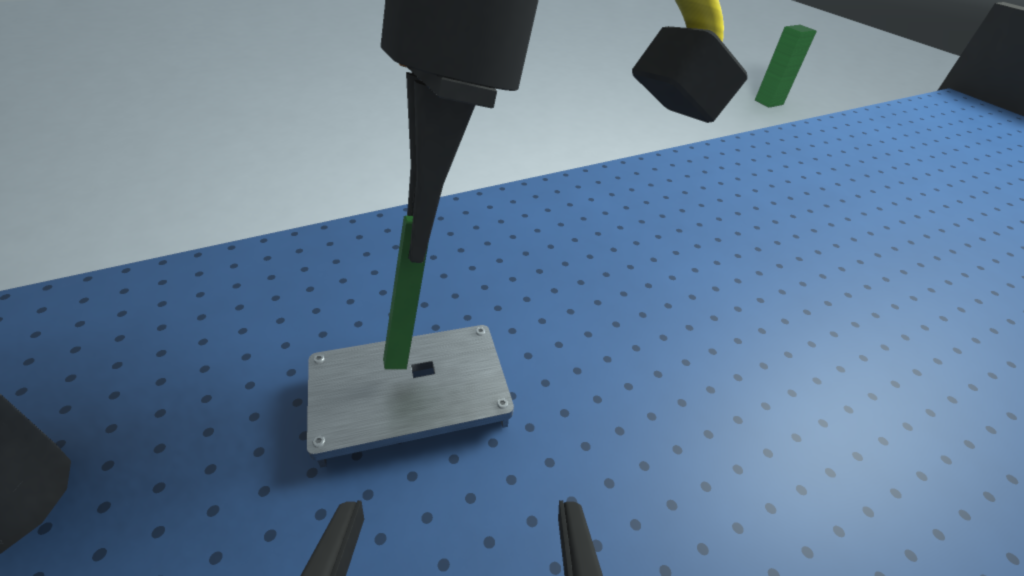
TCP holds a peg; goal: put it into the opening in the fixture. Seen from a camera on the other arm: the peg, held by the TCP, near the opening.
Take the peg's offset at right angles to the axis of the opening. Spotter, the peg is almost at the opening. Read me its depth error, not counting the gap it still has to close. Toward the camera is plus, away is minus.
+4.7 mm
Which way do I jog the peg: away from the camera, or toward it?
away
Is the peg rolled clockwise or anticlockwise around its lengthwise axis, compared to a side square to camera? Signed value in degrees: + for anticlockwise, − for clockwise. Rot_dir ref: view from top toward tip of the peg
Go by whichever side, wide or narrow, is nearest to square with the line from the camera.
12
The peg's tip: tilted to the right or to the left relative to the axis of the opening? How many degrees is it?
14° left
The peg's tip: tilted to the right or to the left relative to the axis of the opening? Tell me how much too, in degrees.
14° left
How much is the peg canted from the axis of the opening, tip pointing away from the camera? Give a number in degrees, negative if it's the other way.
-14
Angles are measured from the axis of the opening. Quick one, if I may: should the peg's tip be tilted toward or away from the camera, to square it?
Away
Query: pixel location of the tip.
(394, 365)
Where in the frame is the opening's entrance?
(422, 369)
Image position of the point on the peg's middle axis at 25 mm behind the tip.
(401, 324)
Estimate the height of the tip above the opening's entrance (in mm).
13.4
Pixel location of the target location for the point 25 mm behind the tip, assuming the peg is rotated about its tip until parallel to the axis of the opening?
(389, 333)
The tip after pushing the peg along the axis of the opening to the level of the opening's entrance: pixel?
(397, 380)
